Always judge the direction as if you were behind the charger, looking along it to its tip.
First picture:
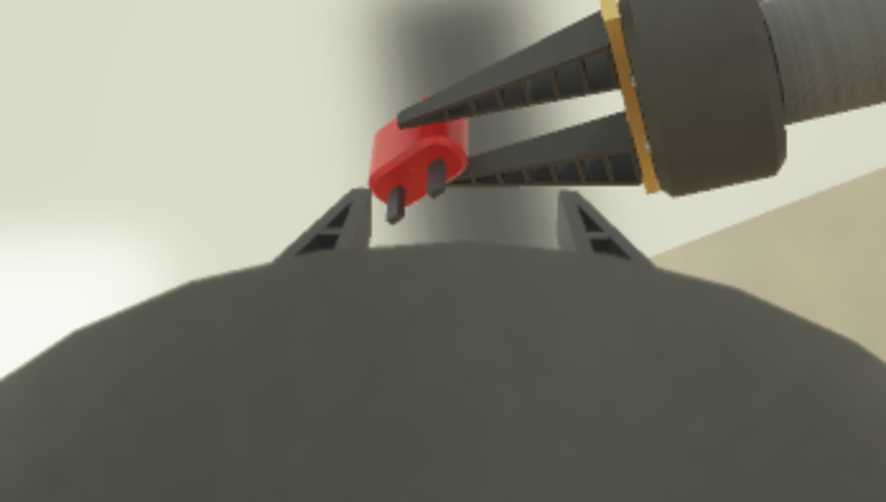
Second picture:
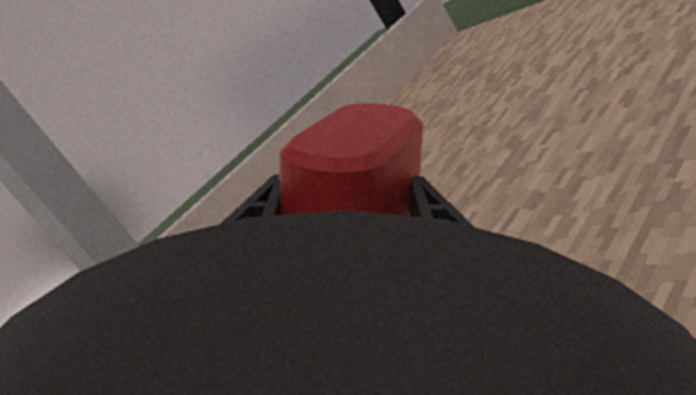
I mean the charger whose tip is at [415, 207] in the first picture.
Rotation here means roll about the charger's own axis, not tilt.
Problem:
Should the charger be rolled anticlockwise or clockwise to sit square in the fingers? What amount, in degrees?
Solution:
24 degrees anticlockwise
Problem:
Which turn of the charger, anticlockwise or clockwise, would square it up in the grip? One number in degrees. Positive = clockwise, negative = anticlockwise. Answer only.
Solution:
-24
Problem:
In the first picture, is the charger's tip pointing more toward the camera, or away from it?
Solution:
toward
